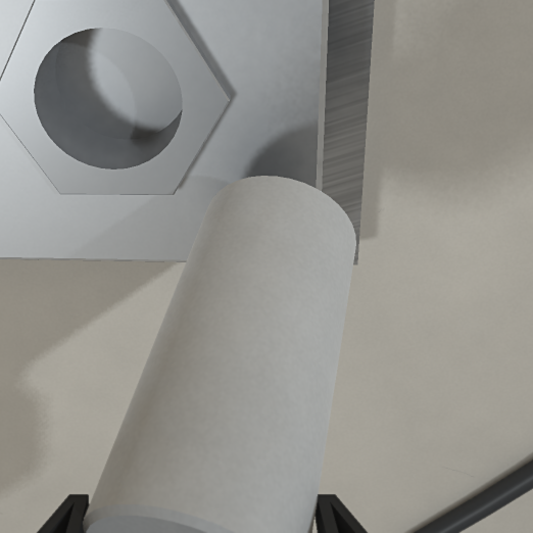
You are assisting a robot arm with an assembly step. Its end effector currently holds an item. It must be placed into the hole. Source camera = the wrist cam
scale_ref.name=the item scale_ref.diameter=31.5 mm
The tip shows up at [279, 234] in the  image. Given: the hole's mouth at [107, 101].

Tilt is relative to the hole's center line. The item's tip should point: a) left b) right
a
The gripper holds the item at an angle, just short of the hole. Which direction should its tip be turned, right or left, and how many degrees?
Left, 8.2 degrees
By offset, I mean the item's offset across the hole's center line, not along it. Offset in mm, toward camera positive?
-15.4 mm
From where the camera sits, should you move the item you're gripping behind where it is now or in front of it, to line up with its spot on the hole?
In front
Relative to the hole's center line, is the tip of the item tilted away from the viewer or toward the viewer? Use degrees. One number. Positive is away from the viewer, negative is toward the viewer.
-16.8
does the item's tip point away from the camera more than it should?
no
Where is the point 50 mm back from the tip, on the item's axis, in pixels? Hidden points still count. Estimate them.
[216, 461]
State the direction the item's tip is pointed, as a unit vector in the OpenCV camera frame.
[0.27, -0.60, 0.75]
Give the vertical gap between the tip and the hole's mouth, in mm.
13.1 mm
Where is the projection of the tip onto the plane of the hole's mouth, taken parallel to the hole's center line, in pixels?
[277, 204]
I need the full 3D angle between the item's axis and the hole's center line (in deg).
18.7 deg
